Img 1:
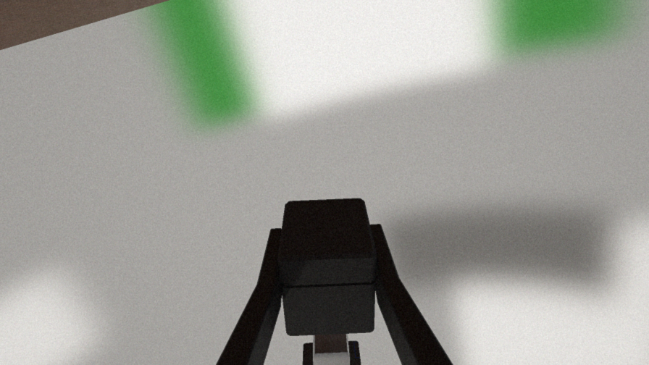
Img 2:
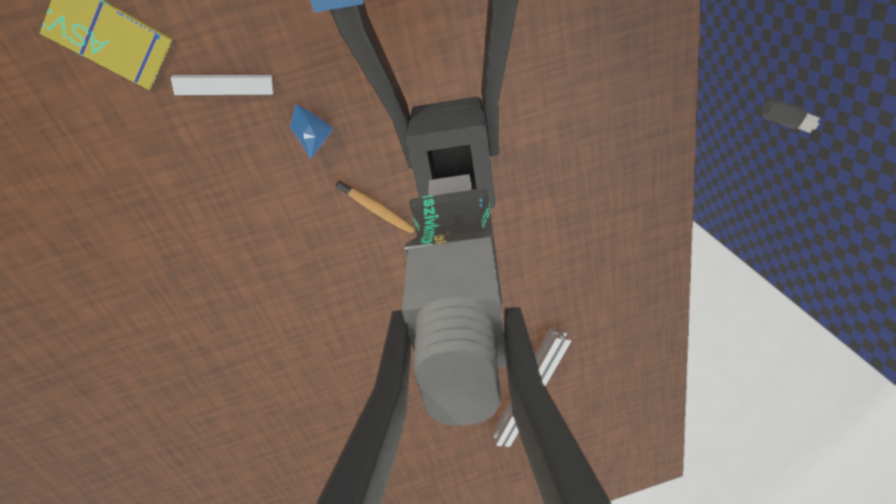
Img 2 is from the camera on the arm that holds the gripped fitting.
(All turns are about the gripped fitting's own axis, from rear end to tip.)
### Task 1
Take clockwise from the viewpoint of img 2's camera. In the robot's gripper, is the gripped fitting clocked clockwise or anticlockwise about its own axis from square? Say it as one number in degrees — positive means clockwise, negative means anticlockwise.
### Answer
-7
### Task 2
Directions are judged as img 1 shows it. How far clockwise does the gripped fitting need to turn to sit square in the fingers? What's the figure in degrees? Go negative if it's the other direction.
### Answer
-7
